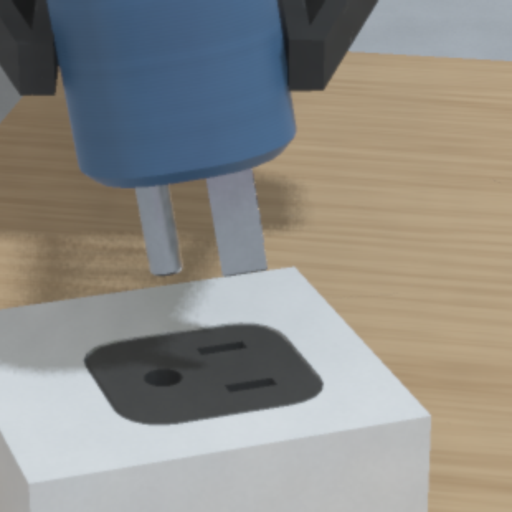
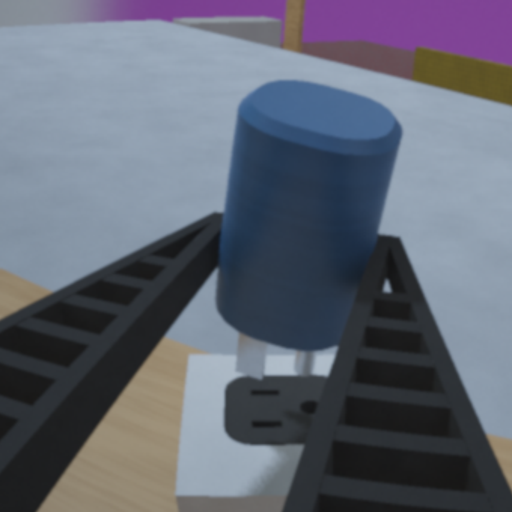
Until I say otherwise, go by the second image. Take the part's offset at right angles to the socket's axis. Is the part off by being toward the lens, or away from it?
Toward the lens, 2.9 mm.
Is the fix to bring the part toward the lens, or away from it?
Away from the lens, 2.9 mm.
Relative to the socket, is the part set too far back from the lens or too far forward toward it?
Too far forward toward the lens, 2.9 mm.
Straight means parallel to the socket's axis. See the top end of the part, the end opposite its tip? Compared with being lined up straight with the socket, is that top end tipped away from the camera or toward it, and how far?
Toward the camera, 9 degrees.
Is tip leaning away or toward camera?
away
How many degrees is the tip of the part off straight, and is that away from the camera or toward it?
9°, away from the camera
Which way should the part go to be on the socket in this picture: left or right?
right
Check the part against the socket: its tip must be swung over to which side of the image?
Right
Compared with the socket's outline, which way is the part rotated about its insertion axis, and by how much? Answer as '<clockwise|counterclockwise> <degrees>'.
clockwise 17
